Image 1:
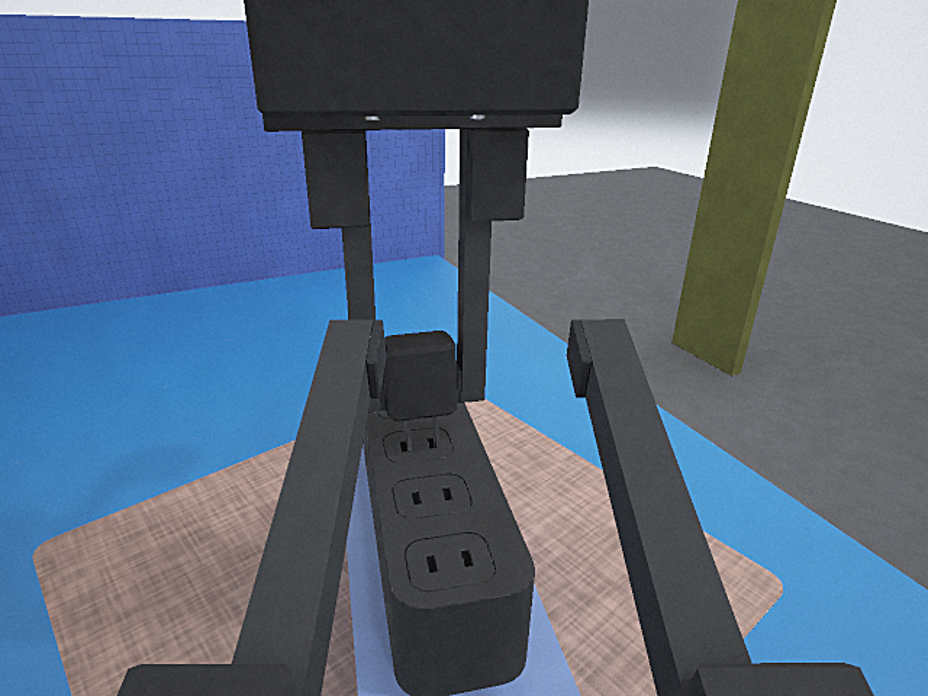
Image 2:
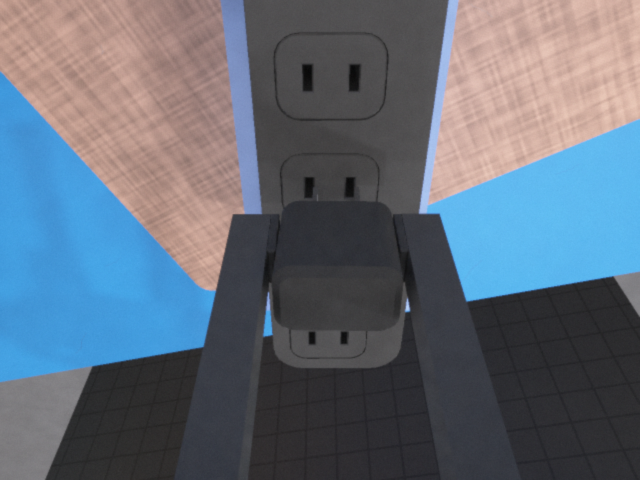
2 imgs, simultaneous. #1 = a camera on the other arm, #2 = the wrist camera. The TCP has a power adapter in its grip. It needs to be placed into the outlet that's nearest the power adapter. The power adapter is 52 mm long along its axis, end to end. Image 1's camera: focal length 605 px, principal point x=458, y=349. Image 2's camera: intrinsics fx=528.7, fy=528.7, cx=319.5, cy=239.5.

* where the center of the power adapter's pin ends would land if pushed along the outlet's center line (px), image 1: x=423, y=447
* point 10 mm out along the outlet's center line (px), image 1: x=417, y=426
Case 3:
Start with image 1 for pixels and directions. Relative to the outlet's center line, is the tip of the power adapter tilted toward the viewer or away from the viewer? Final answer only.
toward
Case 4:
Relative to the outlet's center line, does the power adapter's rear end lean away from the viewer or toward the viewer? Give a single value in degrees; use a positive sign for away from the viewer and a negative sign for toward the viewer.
4
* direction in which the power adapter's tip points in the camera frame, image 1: [0.02, 0.92, 0.40]
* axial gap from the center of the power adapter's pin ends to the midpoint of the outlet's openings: 0.5 mm
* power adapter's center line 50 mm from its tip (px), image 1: x=417, y=344
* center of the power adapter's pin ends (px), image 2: x=335, y=195
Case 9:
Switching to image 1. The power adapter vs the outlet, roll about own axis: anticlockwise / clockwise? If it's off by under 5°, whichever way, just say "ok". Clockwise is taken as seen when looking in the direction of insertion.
ok
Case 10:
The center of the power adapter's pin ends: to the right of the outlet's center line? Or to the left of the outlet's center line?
right
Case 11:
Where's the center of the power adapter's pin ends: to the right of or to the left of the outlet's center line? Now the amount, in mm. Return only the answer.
right, 2.3 mm
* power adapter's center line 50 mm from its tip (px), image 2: x=336, y=299
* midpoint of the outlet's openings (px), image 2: x=329, y=188
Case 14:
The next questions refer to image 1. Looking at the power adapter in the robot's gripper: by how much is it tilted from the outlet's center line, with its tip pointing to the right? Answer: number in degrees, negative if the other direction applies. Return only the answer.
2
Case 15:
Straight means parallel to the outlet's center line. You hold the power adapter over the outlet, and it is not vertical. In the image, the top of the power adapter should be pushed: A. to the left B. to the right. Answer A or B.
B
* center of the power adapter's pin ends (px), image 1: x=423, y=446
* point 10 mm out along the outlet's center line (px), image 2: x=330, y=206
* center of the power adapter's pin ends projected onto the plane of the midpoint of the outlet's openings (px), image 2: x=335, y=194
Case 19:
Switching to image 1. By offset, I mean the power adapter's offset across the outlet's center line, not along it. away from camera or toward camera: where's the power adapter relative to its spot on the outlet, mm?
toward camera, 1.9 mm
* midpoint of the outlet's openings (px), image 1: x=417, y=444
